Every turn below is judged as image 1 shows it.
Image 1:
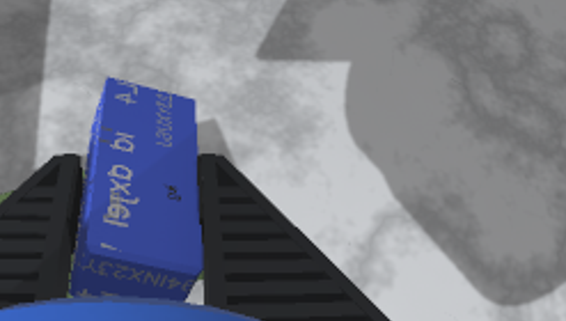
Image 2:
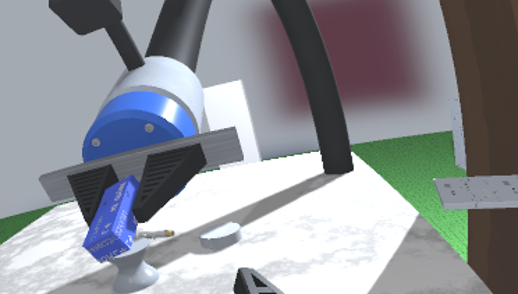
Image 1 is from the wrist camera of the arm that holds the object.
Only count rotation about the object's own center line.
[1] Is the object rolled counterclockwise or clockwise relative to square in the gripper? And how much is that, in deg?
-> 18° clockwise
